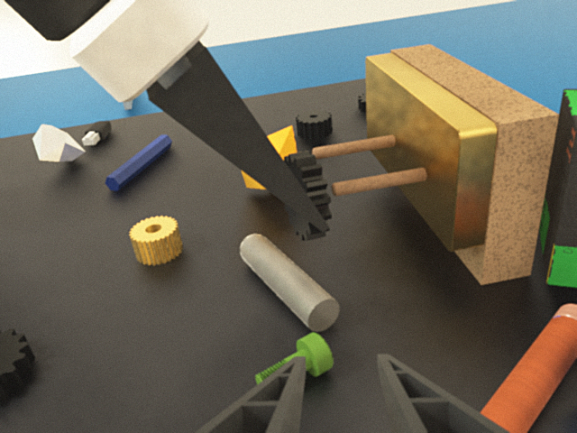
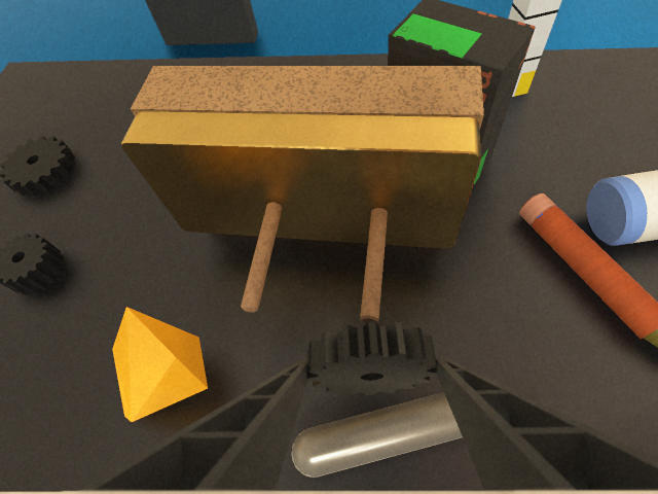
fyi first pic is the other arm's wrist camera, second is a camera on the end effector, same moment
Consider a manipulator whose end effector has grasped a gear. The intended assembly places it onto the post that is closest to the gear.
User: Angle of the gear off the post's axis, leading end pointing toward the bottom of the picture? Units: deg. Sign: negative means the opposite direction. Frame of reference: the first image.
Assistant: -1
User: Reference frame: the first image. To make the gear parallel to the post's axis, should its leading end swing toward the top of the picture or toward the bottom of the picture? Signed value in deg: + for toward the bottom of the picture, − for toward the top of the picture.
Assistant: 1
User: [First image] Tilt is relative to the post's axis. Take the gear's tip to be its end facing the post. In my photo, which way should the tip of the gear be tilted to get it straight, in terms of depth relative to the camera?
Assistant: Toward the camera
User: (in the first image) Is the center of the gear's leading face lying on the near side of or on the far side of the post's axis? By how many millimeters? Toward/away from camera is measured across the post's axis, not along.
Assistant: near side, 0.9 mm
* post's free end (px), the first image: (332, 190)
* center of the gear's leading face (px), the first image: (313, 194)
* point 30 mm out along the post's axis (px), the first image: (280, 199)
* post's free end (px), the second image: (369, 321)
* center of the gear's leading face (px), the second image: (369, 348)
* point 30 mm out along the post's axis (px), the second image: (362, 397)
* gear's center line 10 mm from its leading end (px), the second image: (371, 373)
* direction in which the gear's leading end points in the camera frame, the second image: [-0.03, -0.82, 0.58]
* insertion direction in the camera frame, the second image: [0.14, -0.86, 0.49]
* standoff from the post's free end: 11.2 mm
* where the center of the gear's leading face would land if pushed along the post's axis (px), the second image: (371, 321)
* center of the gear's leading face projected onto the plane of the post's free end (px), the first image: (333, 191)
